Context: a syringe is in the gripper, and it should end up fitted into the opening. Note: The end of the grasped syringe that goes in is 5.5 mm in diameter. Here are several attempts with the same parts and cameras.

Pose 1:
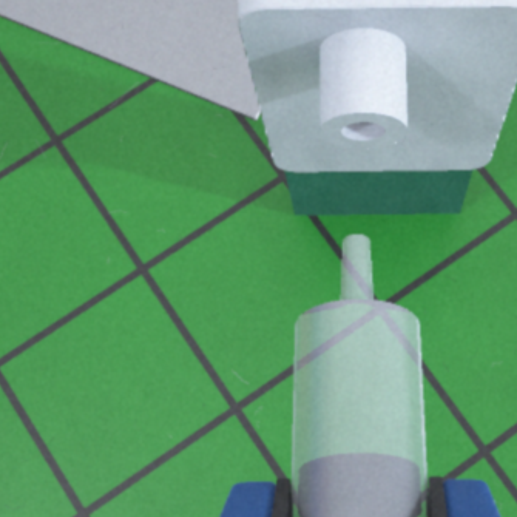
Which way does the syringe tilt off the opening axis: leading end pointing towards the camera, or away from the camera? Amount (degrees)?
Away, 14 deg
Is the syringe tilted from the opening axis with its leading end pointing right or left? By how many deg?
0 deg
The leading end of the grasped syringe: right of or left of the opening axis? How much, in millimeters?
Left, 1 mm
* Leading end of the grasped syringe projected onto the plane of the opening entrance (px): (355, 132)
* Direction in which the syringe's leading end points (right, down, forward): [-0.01, -0.88, 0.48]

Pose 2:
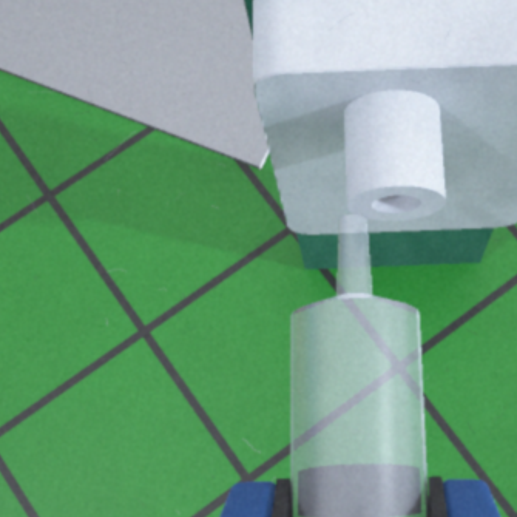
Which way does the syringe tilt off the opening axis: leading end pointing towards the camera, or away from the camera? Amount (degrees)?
Away, 2 deg
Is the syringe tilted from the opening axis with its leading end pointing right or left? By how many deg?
Right, 1 deg
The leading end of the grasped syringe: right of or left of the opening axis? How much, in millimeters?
Left, 7 mm
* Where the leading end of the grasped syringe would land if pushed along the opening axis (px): (352, 218)
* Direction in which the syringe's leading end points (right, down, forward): [-0.03, -0.95, 0.32]

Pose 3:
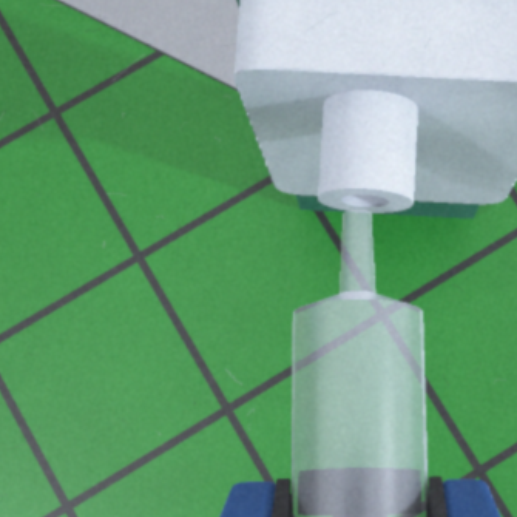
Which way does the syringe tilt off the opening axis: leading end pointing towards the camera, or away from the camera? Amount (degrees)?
Away, 5 deg
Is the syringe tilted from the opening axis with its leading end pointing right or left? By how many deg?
Left, 4 deg
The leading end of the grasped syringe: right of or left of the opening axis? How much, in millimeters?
Left, 1 mm
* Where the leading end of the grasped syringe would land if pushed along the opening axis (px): (357, 199)
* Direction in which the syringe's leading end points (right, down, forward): [-0.01, -0.97, 0.26]

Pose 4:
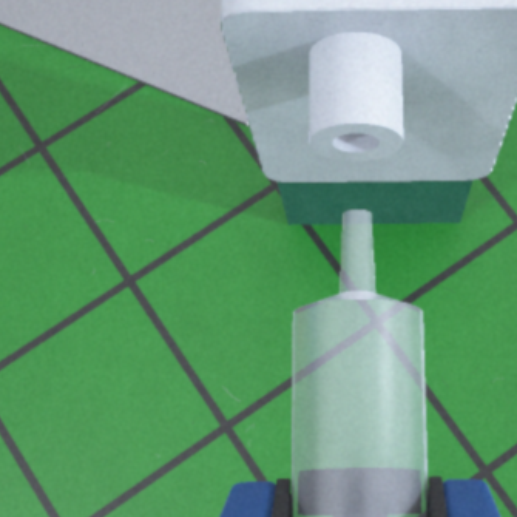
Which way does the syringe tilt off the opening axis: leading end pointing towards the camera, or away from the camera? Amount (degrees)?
0 deg
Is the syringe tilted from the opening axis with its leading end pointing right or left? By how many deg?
0 deg
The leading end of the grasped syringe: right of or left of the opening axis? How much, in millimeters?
0 mm
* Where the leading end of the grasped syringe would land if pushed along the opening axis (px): (356, 142)
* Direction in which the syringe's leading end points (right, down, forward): [-0.01, -0.97, 0.26]

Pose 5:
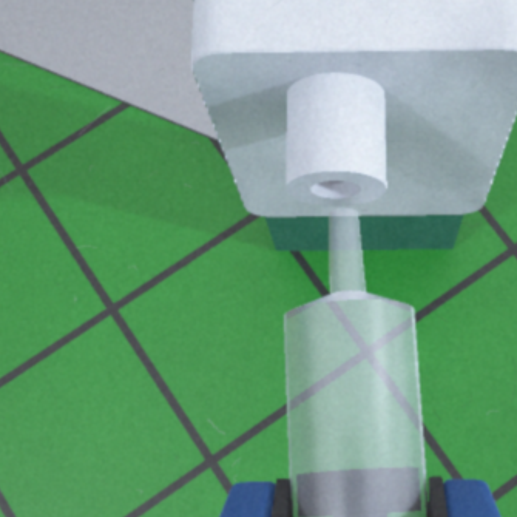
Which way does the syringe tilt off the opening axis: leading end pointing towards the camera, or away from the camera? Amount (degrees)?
Towards, 1 deg
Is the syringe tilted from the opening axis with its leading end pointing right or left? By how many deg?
Left, 3 deg
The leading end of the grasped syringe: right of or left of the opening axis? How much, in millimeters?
Right, 1 mm
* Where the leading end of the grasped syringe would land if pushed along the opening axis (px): (343, 201)
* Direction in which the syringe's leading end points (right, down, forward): [-0.06, -0.97, 0.24]
